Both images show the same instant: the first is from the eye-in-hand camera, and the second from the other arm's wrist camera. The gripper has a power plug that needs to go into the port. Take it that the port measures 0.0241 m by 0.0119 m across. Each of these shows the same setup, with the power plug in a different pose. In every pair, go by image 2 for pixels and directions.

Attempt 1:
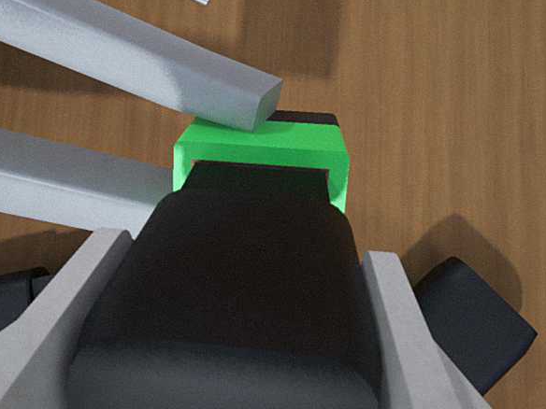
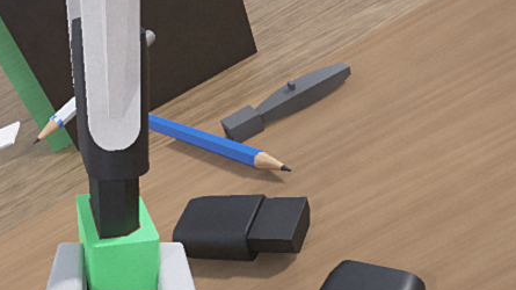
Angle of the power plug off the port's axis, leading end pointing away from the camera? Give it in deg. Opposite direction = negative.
0.0
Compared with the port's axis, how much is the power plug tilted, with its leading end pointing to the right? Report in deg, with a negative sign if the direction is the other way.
0.0
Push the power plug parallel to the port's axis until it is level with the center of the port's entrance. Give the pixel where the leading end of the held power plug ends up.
(114, 215)

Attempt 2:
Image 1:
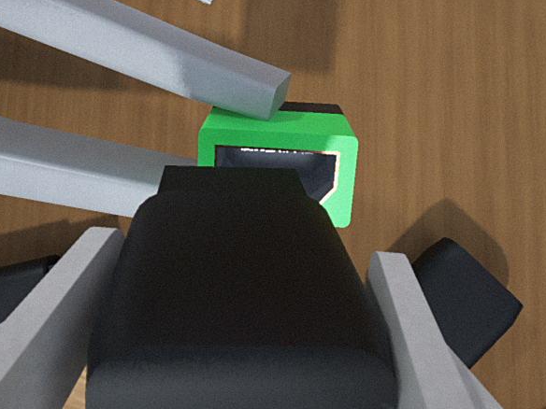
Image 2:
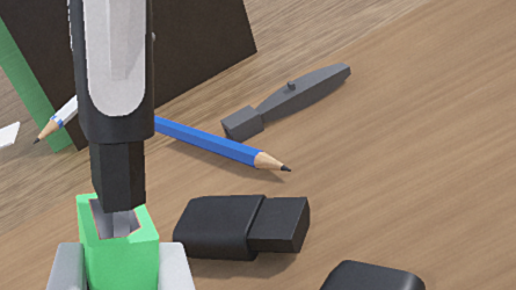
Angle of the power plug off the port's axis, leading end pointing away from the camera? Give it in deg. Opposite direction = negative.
-6.3
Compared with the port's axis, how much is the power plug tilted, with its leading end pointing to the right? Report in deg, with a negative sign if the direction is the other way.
1.1
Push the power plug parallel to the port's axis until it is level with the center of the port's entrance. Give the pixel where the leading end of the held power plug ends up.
(119, 229)
